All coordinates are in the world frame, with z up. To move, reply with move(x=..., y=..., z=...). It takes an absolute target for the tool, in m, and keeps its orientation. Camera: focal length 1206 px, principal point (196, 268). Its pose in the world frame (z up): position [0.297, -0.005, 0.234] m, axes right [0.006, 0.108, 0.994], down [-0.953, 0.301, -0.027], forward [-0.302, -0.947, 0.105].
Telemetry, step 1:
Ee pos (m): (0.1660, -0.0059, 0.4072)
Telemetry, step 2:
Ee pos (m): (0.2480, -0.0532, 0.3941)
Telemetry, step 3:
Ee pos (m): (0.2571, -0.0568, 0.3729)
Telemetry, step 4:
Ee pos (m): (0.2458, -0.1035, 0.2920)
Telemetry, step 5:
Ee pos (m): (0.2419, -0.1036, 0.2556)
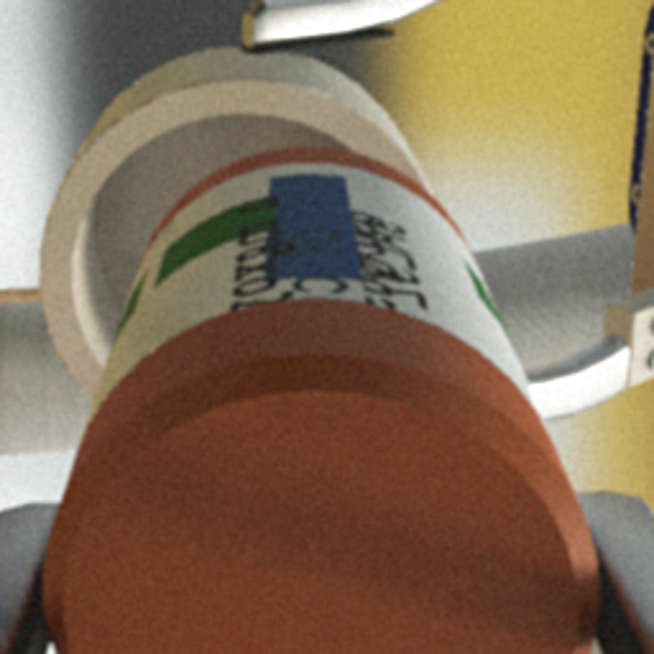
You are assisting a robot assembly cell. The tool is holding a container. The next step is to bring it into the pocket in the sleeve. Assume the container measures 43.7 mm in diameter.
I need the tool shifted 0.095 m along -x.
move(x=0.1469, y=-0.1036, z=0.2556)

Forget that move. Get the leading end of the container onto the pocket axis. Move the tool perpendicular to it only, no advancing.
move(x=0.2387, y=-0.1048, z=0.2478)

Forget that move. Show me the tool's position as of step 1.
(0.1660, -0.0059, 0.4072)
